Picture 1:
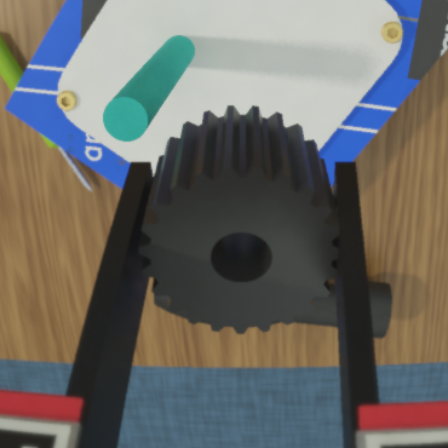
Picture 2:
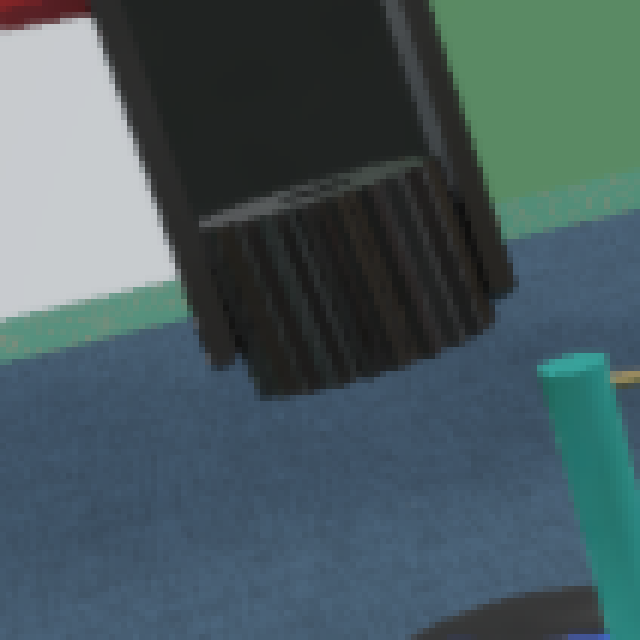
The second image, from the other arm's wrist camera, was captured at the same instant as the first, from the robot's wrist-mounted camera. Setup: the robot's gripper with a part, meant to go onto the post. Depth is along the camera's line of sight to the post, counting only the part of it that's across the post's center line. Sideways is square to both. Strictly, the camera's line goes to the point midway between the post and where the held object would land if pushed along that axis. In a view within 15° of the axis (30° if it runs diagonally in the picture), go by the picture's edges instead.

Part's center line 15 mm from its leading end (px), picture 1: (241,230)
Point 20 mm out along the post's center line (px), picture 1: (95,159)
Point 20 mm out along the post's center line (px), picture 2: (534,218)
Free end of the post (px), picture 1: (125,119)
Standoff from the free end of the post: 5 mm
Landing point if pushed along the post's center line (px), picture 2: (389,388)
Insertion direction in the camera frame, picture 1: [-0.02, -0.40, 0.92]
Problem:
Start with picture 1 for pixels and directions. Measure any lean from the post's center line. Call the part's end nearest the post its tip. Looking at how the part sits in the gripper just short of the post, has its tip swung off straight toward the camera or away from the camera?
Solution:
Its tip has swung 3° toward the camera.
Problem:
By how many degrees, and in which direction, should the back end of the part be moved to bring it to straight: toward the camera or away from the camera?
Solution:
3°, toward the camera
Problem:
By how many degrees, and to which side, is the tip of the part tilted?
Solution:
6° to the left
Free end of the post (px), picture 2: (572,363)
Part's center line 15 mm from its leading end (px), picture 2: (337,247)
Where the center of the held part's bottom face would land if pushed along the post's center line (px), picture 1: (243,175)
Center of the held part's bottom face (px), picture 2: (379,355)
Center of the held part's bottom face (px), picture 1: (241,185)
